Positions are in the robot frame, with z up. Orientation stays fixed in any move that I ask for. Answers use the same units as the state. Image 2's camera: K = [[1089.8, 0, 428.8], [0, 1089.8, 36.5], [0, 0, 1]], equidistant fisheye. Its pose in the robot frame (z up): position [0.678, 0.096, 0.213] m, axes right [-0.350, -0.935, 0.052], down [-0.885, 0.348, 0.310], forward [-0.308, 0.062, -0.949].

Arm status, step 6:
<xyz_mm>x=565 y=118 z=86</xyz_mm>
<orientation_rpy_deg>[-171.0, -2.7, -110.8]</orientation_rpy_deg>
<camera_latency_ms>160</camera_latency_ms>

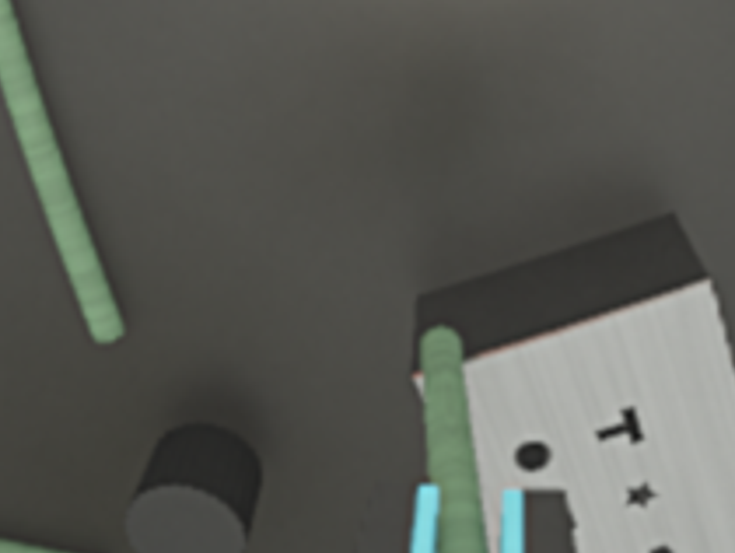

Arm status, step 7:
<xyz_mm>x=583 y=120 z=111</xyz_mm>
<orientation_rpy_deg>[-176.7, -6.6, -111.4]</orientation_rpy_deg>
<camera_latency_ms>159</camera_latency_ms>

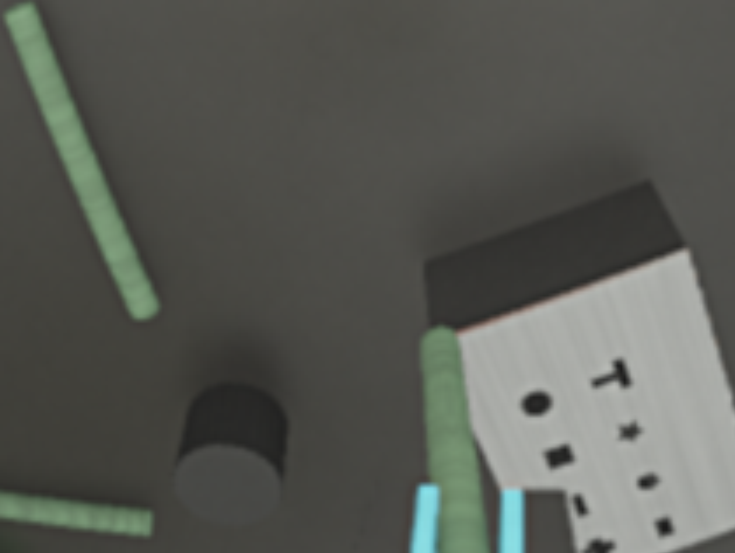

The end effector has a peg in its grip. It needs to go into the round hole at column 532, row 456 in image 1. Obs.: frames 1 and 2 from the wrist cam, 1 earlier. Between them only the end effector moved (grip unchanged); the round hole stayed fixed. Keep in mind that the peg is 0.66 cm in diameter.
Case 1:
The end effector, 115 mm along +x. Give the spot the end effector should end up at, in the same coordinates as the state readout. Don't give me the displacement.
x=698 y=120 z=111
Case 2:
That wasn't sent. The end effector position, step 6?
x=565 y=118 z=86
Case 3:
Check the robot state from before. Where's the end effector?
x=583 y=120 z=111
